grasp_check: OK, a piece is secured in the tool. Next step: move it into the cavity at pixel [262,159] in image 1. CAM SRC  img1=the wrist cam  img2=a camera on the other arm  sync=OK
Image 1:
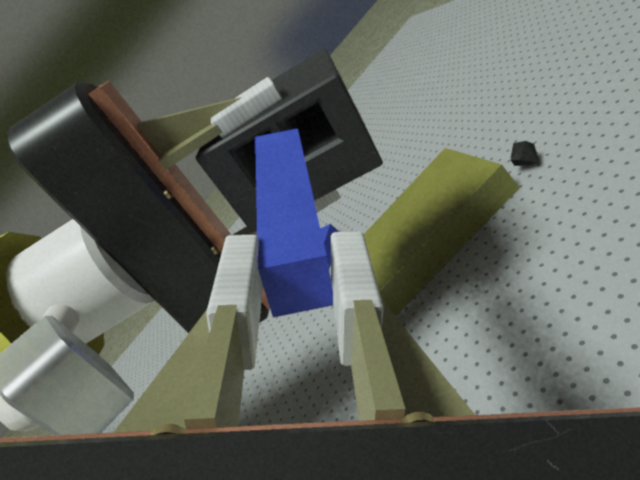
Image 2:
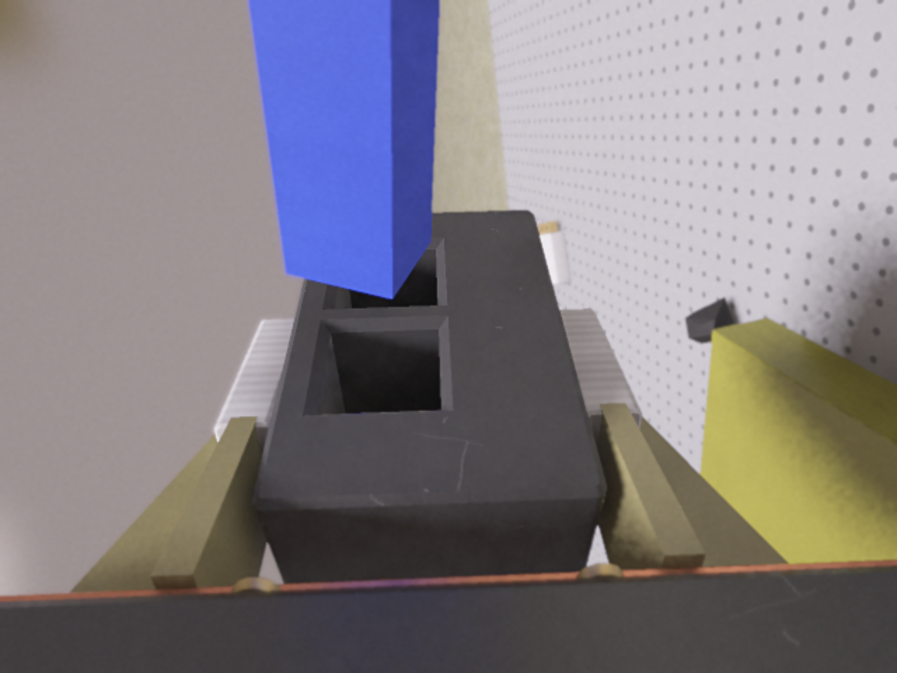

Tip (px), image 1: (280, 152)
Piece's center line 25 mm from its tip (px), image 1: (284, 180)
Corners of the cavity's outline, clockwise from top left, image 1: (233, 152), (268, 131), (290, 166), (256, 185)
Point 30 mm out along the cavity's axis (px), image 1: (259, 188)
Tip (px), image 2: (361, 257)
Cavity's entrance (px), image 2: (381, 361)
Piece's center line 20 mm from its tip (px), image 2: (356, 133)
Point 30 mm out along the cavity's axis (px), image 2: (360, 188)
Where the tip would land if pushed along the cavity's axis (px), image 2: (369, 316)
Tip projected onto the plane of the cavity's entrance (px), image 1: (281, 142)
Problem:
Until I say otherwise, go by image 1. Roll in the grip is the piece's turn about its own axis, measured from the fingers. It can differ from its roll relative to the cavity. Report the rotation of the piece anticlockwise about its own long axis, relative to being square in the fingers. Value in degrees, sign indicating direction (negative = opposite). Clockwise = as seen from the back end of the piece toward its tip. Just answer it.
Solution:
9
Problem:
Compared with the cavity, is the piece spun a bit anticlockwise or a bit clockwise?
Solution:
clockwise
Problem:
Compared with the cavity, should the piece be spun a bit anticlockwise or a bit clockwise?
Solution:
anticlockwise
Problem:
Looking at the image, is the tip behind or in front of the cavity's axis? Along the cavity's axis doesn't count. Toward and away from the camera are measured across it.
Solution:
In front
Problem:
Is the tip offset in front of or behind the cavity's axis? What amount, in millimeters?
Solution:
9 mm in front
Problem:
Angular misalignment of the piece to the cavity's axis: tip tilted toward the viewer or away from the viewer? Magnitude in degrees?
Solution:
2° toward
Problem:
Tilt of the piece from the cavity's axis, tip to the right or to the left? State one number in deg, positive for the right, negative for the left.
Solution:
-4
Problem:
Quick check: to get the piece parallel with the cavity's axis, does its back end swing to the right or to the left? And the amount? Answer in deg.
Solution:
4° left
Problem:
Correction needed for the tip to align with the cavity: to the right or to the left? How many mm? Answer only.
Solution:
8 mm left
